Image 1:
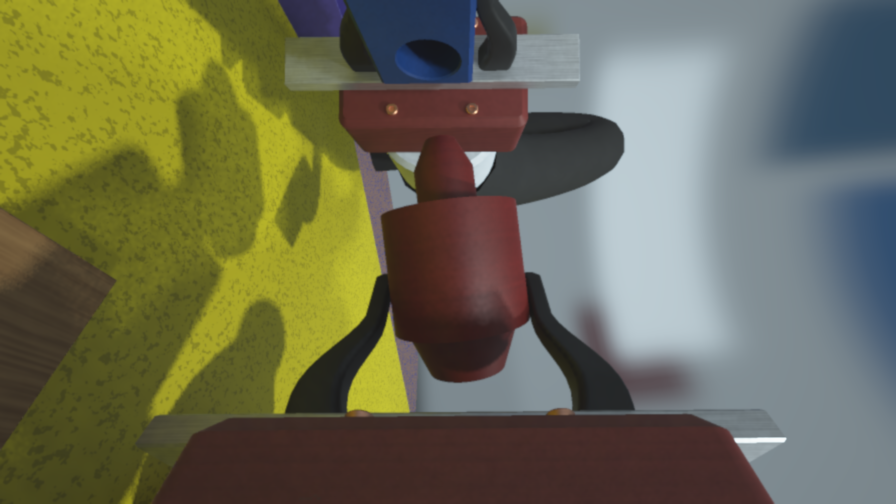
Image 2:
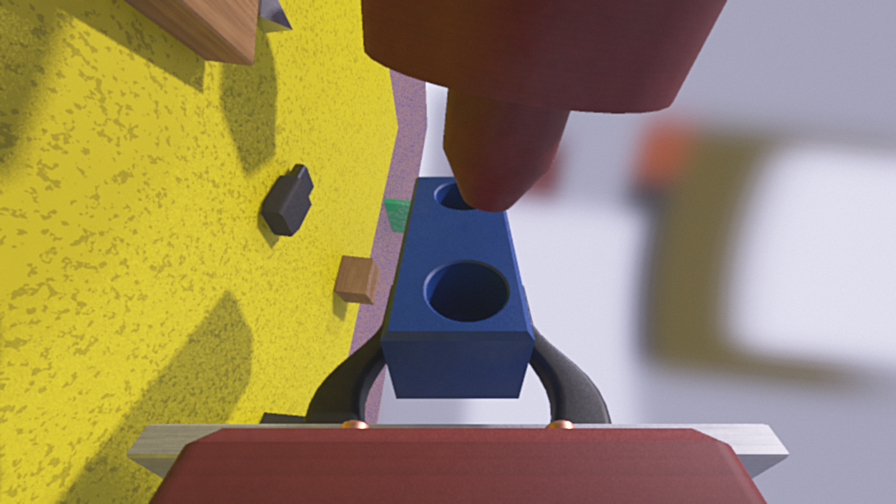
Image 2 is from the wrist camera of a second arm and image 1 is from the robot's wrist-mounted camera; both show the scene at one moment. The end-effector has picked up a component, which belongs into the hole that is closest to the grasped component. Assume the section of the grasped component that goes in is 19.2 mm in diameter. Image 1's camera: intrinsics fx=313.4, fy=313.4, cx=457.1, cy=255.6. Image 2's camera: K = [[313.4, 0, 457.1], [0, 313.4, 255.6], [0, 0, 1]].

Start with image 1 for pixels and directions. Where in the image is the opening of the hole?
(428, 62)
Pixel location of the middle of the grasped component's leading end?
(439, 141)
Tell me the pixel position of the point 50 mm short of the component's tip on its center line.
(458, 295)
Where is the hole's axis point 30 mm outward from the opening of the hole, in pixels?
(428, 156)
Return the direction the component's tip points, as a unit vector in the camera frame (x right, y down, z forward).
[-0.12, -0.99, -0.01]
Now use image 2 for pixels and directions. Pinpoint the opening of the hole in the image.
(466, 287)
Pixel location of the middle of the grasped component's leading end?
(487, 197)
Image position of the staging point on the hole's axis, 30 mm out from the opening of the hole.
(469, 174)
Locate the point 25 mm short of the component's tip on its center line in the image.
(520, 43)
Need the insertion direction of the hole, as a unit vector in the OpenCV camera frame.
[0.00, 0.76, 0.65]
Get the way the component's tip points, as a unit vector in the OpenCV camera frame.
[-0.12, 0.75, 0.65]
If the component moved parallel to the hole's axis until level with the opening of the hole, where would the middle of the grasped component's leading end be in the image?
(481, 288)
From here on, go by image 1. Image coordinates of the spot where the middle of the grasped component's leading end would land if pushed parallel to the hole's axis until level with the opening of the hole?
(439, 62)
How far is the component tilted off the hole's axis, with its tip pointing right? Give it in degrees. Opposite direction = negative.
-7.0
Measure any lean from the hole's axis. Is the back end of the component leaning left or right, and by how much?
Right, 7.0°
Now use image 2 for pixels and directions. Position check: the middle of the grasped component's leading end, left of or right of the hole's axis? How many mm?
Right, 3.6 mm
